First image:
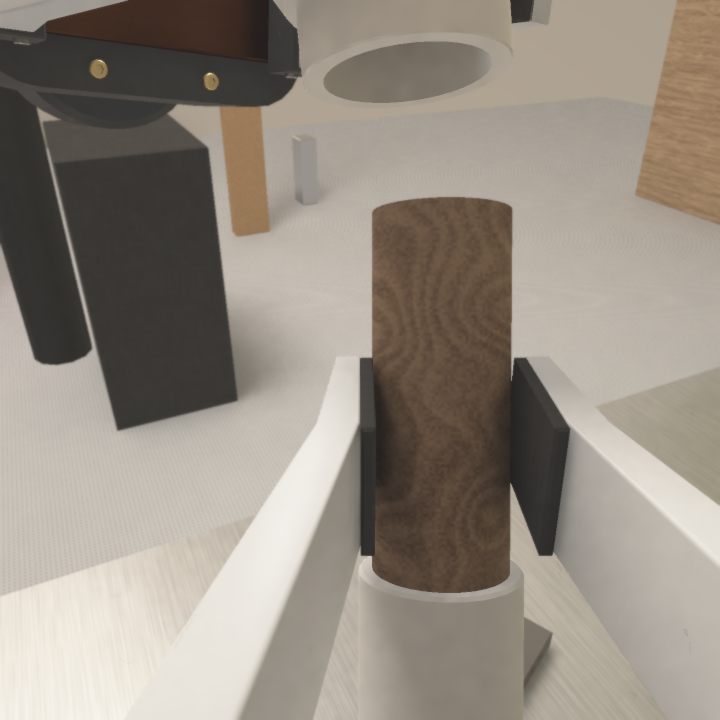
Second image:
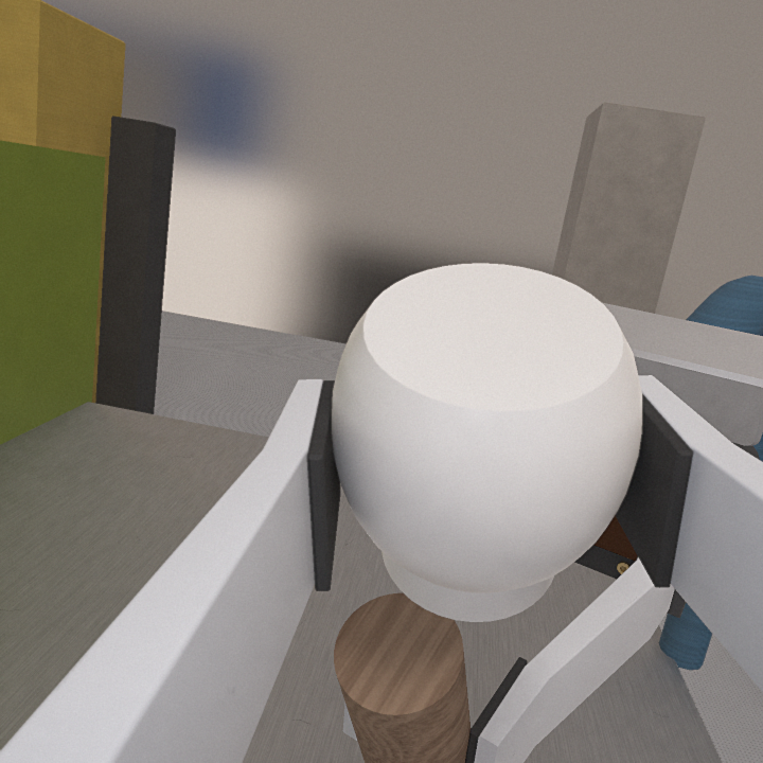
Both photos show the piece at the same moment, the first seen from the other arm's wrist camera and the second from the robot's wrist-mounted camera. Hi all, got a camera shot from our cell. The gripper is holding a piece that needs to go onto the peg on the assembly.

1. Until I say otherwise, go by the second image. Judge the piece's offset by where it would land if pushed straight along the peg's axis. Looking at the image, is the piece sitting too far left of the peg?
No
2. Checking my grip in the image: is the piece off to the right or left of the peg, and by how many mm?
Right, 15.8 mm
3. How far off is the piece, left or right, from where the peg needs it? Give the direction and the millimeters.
15.8 mm right
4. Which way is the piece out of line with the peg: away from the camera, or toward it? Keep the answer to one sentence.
It is out of line away from the camera.
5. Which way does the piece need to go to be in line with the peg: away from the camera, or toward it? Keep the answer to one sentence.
It needs to go toward the camera.
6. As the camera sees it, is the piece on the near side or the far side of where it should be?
the far side
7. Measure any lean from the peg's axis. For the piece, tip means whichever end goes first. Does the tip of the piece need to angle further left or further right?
Further right
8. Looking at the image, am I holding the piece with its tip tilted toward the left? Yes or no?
Yes
